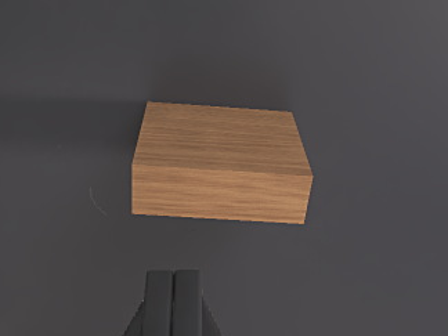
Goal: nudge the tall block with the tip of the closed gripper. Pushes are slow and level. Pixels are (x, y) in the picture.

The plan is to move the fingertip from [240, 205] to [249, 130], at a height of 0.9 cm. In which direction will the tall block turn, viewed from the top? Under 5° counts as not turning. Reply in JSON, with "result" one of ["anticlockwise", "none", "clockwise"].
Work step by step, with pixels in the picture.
In the picture, it goes mostly up.
The center of mass is at [219, 157]. Projected to the push's height, it's at [218, 136].
The push's line passes right of the center of mass.
Pushing up, right of the center of mass, turns it counterclockwise.
Answer: {"result": "anticlockwise"}
